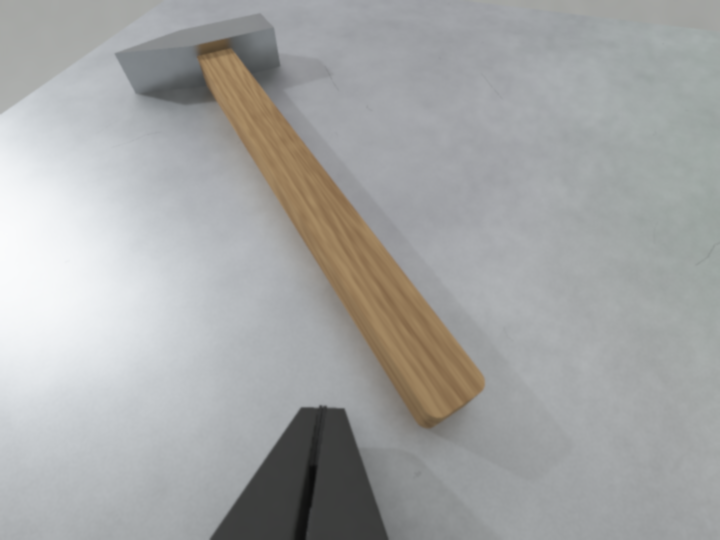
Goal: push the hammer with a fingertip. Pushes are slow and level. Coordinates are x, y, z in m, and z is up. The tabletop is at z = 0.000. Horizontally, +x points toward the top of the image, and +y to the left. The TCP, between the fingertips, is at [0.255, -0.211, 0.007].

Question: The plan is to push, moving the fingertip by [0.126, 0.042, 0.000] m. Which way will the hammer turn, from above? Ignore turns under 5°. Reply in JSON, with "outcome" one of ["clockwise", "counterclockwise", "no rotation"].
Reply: {"outcome": "no rotation"}

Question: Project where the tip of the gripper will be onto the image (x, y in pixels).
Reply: [255, 157]

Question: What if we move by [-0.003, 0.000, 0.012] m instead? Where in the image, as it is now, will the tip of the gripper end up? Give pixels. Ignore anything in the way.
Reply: [319, 429]

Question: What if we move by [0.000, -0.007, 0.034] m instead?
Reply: [344, 396]
